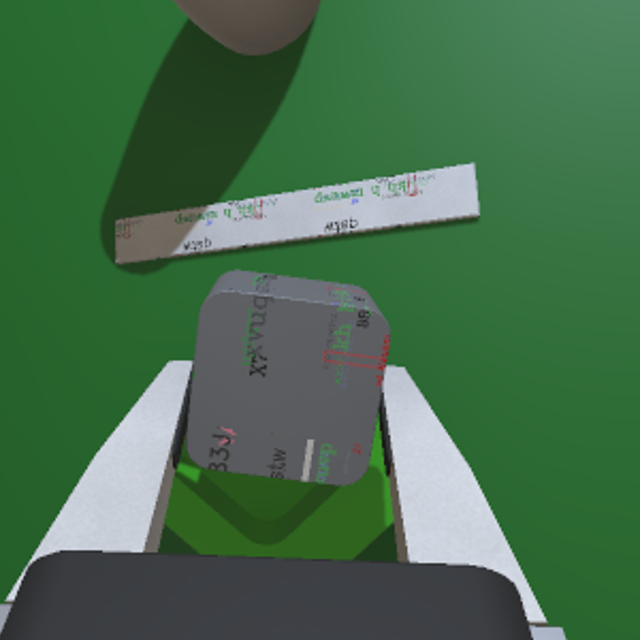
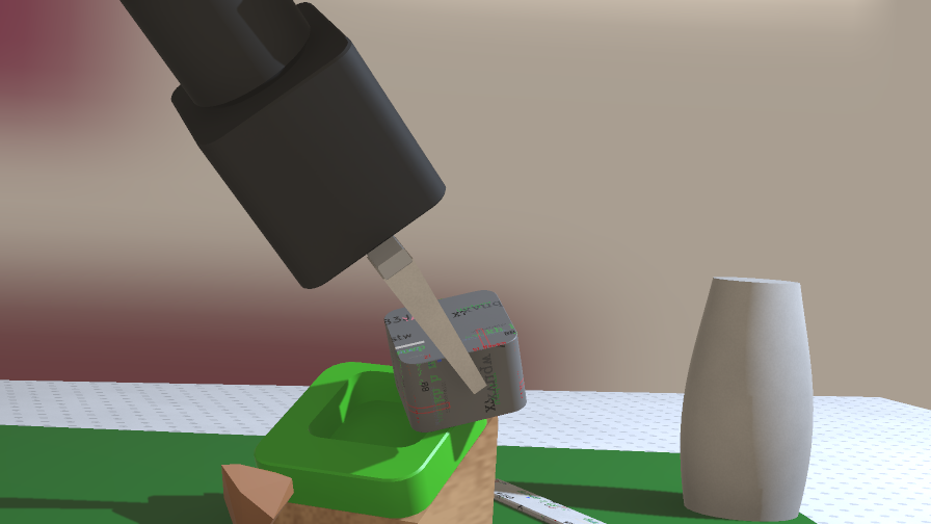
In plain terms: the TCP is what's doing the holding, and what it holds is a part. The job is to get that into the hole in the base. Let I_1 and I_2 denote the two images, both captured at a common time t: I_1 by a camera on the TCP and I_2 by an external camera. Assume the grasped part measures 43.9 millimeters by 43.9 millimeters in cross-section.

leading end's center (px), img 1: [285, 355]
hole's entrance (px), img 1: [264, 450]
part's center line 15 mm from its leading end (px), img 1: [285, 372]
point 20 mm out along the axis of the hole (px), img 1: [261, 484]
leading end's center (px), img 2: [460, 392]
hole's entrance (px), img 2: [384, 407]
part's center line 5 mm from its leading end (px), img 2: [458, 381]
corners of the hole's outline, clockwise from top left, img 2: [357, 368], [466, 381], [414, 450], [300, 434]
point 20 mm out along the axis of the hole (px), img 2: [376, 362]
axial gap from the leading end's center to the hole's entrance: 0 mm
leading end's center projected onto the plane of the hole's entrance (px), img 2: [460, 393]
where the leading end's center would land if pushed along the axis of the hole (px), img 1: [285, 355]
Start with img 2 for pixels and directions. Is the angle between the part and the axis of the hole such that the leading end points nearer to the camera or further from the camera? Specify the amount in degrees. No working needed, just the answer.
0°
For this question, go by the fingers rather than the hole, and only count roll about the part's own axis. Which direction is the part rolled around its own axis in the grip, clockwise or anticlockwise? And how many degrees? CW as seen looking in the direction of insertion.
clockwise, 7°
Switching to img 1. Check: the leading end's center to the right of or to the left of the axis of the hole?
right
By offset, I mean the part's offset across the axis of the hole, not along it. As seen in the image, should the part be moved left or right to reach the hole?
Left
